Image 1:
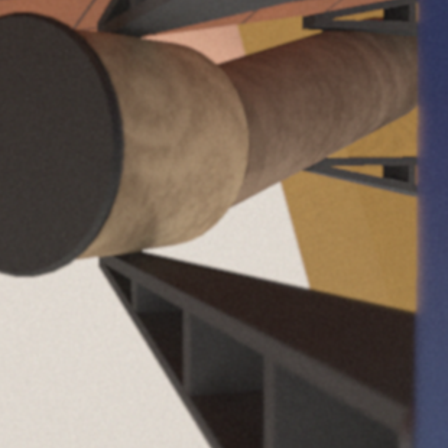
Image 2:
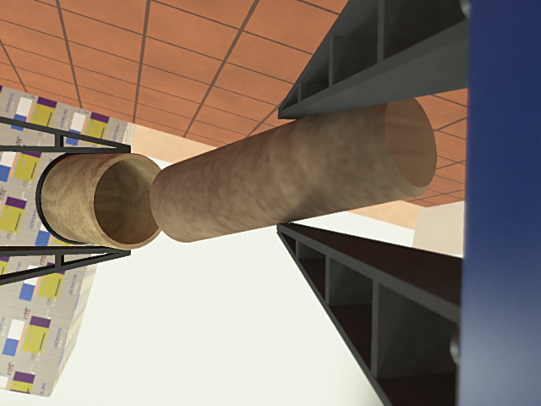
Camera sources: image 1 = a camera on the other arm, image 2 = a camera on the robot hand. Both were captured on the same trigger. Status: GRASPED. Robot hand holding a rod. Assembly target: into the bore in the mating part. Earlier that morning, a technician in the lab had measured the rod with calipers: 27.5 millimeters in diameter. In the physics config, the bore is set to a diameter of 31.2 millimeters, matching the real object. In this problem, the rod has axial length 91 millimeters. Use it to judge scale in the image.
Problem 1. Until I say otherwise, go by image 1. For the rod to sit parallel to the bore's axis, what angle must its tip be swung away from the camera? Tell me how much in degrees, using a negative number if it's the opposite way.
0
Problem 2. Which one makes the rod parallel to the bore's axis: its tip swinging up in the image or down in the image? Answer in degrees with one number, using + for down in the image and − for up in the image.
-13
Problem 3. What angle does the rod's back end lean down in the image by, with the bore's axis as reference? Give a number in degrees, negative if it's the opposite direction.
-13
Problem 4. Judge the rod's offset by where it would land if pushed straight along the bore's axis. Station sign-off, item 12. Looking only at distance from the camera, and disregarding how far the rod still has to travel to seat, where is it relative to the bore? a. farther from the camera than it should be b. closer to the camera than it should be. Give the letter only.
a
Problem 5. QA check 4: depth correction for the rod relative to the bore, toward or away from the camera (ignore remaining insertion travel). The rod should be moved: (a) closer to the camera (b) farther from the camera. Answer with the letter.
a
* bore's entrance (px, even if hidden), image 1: (160, 144)
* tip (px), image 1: (197, 144)
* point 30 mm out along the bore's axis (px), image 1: (248, 144)
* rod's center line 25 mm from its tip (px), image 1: (260, 118)
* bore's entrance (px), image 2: (132, 201)
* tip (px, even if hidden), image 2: (180, 204)
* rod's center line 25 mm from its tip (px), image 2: (228, 190)
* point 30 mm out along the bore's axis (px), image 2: (184, 205)
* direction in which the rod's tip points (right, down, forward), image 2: [-0.72, 0.18, 0.67]
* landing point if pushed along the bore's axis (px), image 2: (145, 201)
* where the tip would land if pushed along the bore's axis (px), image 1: (134, 145)
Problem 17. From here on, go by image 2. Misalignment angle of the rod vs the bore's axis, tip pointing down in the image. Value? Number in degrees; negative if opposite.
12
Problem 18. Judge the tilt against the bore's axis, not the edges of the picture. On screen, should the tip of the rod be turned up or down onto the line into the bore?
up
